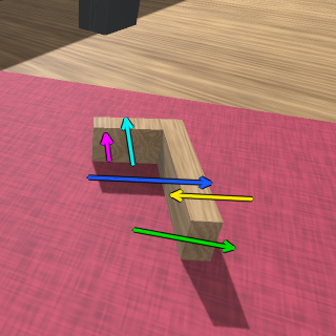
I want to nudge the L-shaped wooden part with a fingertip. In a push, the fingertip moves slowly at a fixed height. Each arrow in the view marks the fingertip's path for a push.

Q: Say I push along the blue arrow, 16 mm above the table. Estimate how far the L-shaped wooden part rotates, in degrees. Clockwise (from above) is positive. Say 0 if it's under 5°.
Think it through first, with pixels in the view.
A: The push goes from [89, 177] to [209, 183].
In the view, it goes mostly right.
The center of mass is at [161, 165].
The push's line passes below the center of mass.
Pushing right, below the center of mass, turns it counterclockwise.
Answer: -32
